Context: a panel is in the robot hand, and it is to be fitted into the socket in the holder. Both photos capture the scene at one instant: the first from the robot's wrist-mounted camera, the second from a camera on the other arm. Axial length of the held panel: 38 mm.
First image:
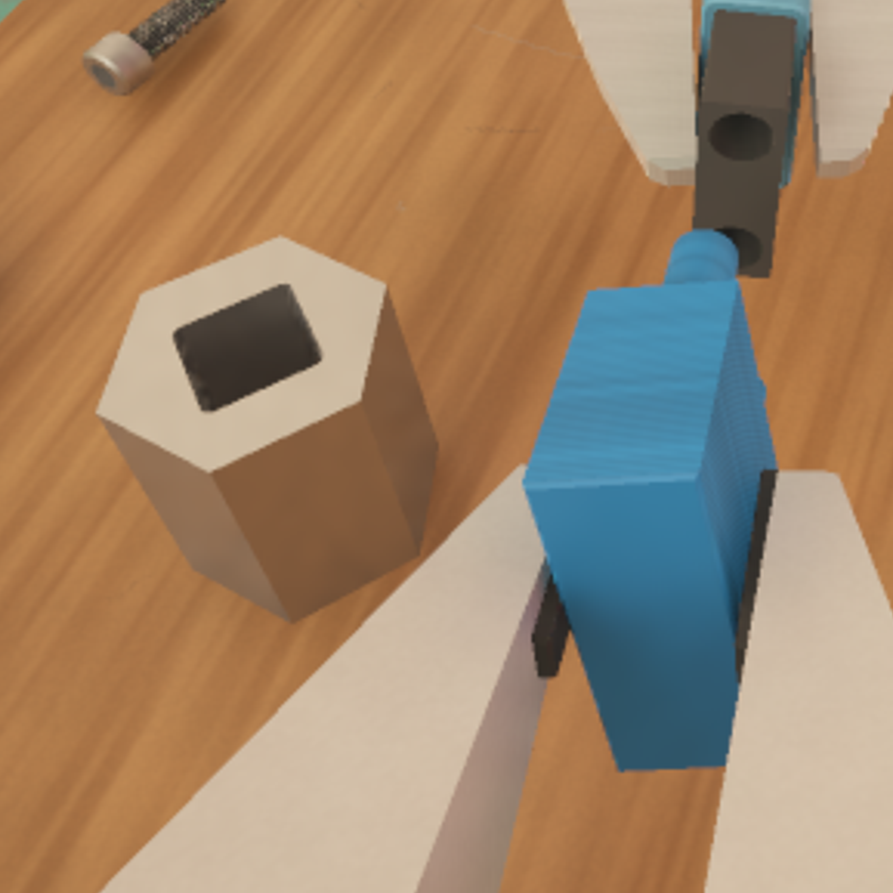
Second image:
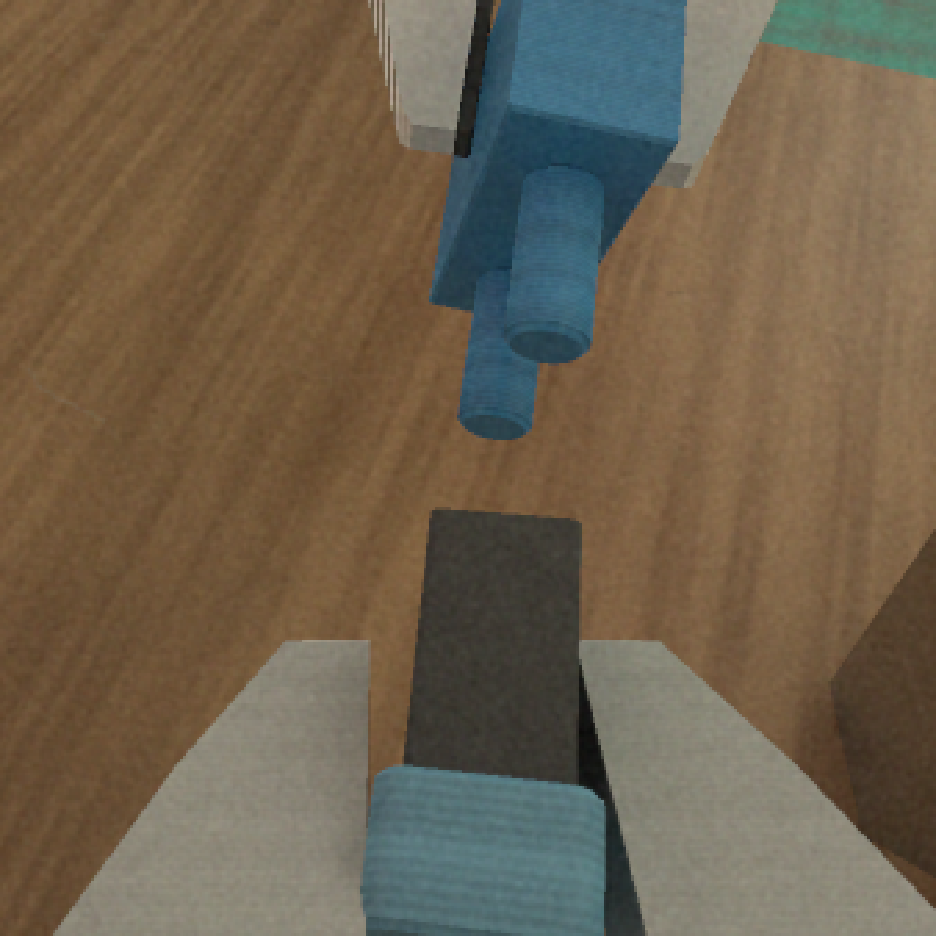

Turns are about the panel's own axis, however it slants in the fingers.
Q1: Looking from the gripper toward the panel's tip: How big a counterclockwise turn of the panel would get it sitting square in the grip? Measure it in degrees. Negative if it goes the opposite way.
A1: -7.2
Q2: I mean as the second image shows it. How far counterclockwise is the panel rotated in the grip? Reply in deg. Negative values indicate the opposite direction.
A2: -7.2
